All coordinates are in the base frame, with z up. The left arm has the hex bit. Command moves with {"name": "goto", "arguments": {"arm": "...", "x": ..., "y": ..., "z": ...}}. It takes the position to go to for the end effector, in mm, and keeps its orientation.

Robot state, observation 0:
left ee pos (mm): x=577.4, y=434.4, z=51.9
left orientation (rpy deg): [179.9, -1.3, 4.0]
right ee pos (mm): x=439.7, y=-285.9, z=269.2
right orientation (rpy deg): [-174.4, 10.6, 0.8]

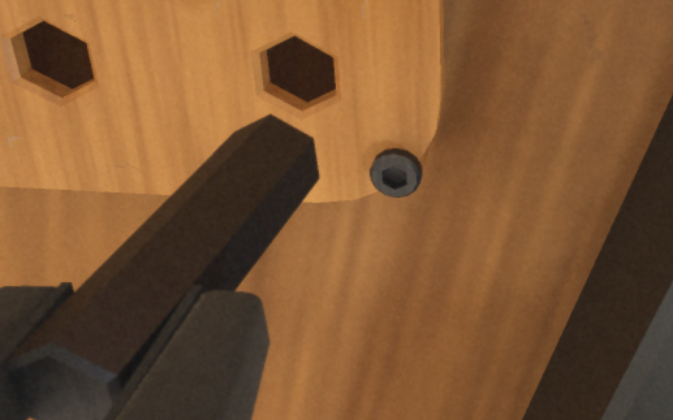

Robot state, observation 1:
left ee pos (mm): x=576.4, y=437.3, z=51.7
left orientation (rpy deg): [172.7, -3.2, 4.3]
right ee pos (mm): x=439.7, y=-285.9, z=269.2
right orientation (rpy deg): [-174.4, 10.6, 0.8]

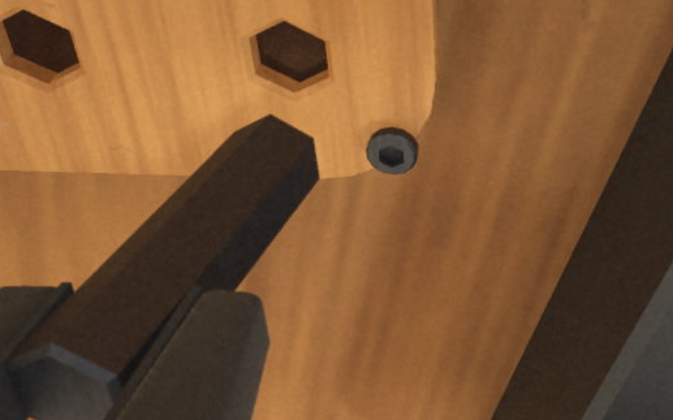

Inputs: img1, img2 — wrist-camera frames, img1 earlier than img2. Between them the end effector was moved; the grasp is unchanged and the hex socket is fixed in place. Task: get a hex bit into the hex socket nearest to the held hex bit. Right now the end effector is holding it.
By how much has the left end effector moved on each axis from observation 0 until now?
x=-1.0, y=2.9, z=-0.2

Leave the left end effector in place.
{"name": "goto", "arguments": {"arm": "left", "x": 576.4, "y": 437.3, "z": 51.7}}

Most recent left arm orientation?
[172.7, -3.2, 4.3]
